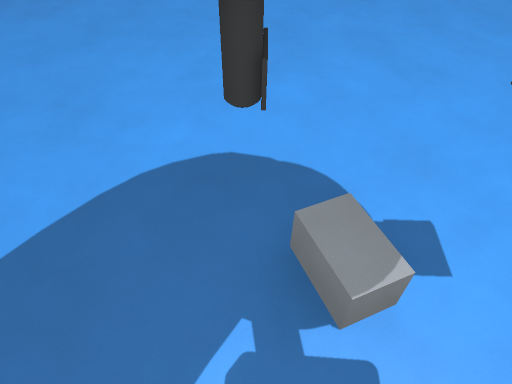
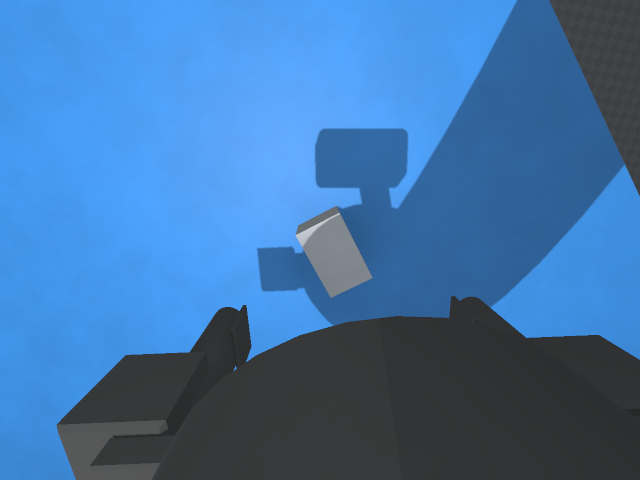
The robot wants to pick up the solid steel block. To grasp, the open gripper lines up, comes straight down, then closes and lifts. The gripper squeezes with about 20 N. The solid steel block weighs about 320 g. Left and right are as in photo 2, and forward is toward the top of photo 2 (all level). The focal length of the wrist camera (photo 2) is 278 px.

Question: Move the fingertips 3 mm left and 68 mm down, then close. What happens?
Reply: The fingers miss it, and close on air.

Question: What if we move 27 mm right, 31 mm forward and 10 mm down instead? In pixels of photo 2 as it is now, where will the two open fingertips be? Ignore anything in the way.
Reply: (318, 240) and (514, 232)

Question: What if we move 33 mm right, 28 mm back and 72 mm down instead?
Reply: (327, 301) and (443, 297)

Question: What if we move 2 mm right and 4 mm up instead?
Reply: (251, 331) and (457, 322)

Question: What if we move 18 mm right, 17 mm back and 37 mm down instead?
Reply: (301, 314) and (446, 308)
